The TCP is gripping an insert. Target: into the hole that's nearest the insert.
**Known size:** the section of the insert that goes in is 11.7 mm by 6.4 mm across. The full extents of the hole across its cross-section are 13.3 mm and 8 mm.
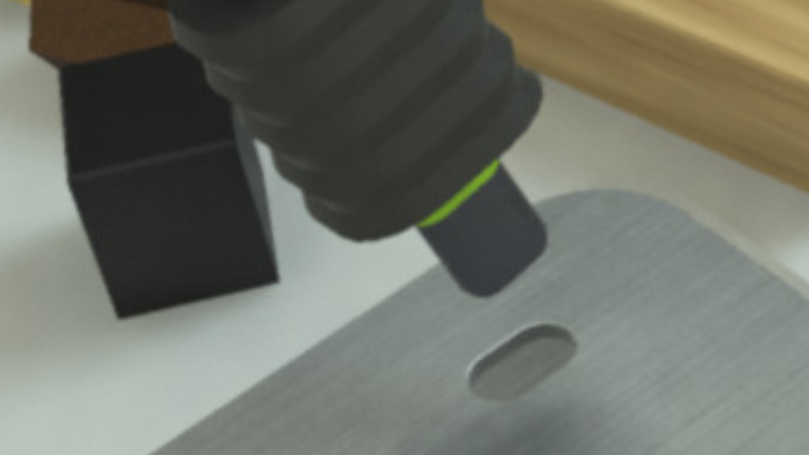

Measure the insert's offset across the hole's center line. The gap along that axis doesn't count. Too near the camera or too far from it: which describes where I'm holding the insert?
Too far from it.
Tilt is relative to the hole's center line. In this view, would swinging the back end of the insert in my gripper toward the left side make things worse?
Yes
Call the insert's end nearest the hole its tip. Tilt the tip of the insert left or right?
Left
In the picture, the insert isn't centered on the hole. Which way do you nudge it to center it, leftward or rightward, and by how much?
Leftward, 1 mm
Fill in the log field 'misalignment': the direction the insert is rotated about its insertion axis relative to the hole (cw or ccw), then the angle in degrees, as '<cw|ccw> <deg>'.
cw 3
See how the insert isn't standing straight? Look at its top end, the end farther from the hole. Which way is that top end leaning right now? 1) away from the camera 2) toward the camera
1
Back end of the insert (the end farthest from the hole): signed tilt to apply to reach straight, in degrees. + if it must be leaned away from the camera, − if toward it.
-10°
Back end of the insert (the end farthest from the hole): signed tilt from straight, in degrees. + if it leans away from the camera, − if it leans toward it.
10°
